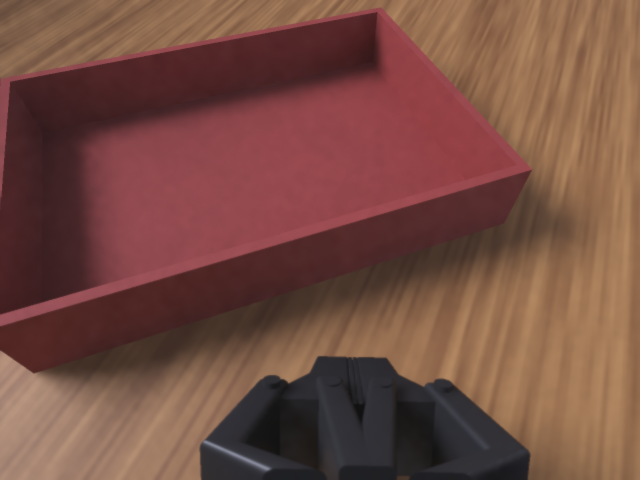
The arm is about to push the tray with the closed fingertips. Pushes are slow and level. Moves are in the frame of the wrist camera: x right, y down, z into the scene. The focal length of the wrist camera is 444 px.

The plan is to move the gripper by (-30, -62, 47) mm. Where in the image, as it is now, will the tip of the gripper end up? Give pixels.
(268, 196)

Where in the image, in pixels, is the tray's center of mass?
(248, 160)

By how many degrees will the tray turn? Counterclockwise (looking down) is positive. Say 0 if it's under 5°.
0
